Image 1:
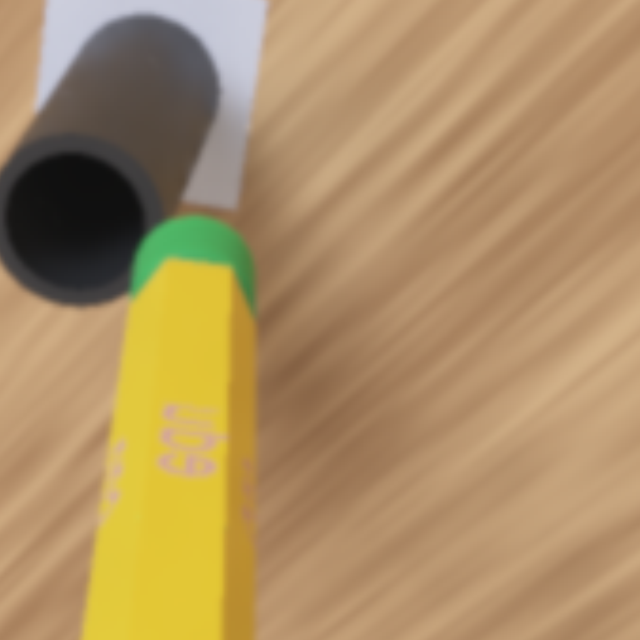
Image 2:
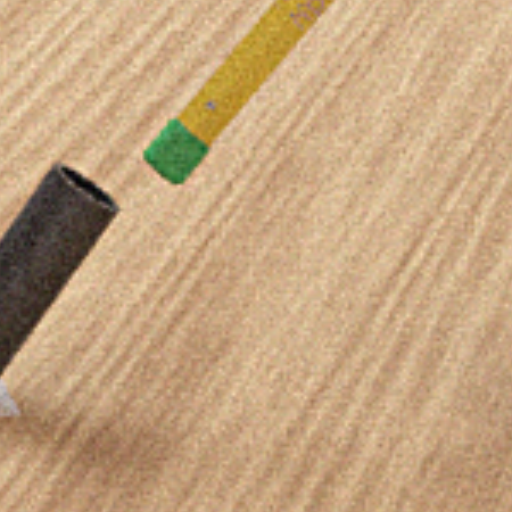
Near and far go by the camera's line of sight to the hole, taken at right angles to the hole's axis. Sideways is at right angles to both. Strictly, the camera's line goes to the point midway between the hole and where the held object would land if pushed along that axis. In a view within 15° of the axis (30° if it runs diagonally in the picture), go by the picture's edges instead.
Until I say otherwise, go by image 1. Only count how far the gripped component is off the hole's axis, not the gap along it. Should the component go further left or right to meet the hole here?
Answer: left
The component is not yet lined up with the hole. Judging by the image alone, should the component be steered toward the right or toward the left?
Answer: Toward the left
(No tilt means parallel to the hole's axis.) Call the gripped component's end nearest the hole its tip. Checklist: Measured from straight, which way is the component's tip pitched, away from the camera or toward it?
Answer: The tip is pitched 2° away from the camera.
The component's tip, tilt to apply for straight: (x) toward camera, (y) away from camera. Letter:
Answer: x
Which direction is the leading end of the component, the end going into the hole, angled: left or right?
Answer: left
